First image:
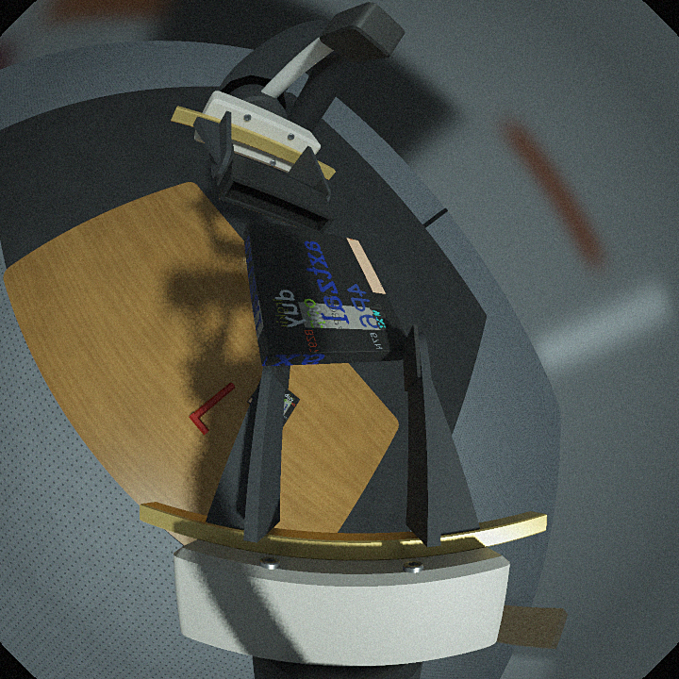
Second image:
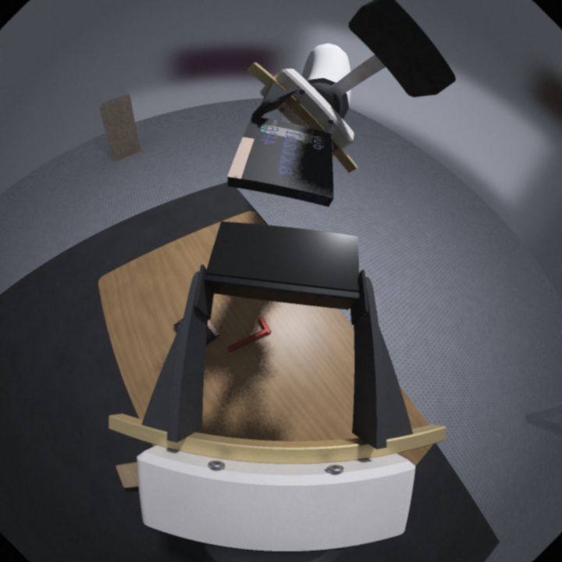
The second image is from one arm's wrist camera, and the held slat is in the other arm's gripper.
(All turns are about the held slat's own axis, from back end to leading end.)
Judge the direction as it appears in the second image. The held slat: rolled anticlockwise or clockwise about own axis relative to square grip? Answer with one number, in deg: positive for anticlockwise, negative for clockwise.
29
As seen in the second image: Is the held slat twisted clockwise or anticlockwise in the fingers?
anticlockwise
